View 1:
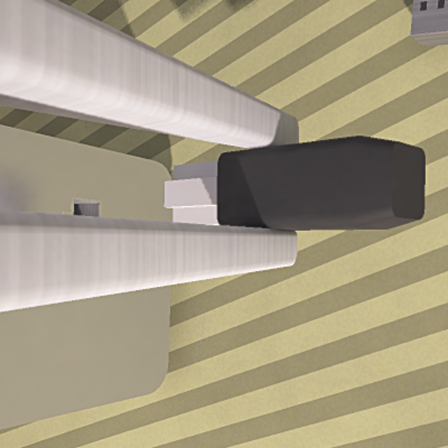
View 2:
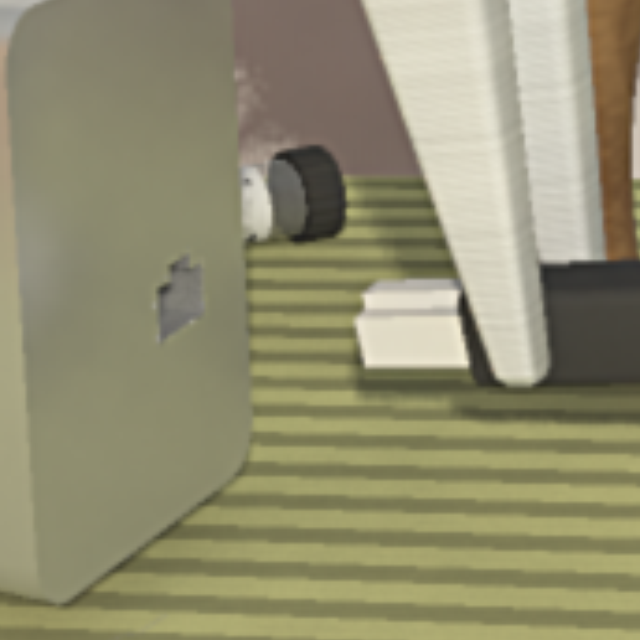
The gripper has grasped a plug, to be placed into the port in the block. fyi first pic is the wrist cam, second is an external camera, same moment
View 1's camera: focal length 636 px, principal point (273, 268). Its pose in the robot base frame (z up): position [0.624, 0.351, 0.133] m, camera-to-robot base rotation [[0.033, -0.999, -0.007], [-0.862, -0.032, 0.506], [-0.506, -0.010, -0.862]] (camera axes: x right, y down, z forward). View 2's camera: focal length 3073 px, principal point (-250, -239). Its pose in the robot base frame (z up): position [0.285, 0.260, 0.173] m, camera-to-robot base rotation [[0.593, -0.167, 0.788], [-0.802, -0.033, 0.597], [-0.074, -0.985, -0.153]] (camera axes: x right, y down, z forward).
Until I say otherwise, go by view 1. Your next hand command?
Tilt the plug's back end 9.7° further from the camera, pivoting on its tip. Shift the plug 7 mm toward the bottom of the picture and 3 mm nearer to the camera. Then slide it straight in.
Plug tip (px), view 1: (184, 196)
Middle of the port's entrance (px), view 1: (86, 229)
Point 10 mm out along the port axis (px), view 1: (120, 229)
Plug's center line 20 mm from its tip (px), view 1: (259, 191)
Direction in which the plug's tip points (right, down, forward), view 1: [-0.76, -0.03, 0.64]
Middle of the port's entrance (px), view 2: (180, 301)
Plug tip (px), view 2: (378, 327)
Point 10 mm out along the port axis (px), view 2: (247, 311)
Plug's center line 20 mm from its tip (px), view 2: (521, 324)
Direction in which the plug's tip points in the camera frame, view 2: [-0.78, 0.13, 0.61]
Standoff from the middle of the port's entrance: 25 mm
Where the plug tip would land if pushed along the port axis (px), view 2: (205, 301)
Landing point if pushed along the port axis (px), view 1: (94, 199)
